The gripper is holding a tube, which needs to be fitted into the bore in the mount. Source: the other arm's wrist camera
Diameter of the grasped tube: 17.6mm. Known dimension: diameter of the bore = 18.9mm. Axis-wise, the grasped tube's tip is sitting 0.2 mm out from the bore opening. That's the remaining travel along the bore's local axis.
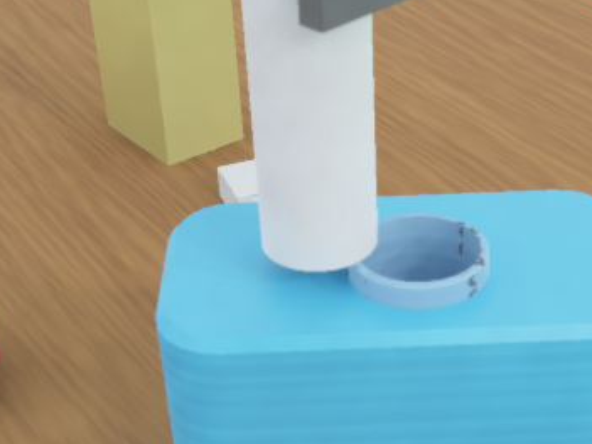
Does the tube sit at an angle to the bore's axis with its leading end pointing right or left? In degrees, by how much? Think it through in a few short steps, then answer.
Leading end at (319, 240)
30 mm back along its center line: (309, 55)
If it were straight, that would be at (309, 55)
The difference has a component of 0.0 px left
At about 7.16 px/mm, that's 0.0 / 7.16 = 0.0 mm
Its top leans asin(0.0 / 30) = 0° that way
=> 0°

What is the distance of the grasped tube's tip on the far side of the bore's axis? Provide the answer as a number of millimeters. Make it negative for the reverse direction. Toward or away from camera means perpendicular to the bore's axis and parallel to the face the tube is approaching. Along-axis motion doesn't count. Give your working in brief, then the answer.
Leading end at (319, 240), bore at (418, 248)
Gap along the axis ≈ 0.2 mm
Pushed straight in, it lands at (319, 241)
Its miss has a component of 10.1 px farther from the camera
Scale that way ≈ 3.44 px/mm
Offset = 10.1 / 3.44 = 2.9 mm
=> 2.9
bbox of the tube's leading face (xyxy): [262, 211, 376, 271]
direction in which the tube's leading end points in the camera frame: [0.03, 0.80, 0.59]
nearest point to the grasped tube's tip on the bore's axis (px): (418, 247)
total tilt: 0°
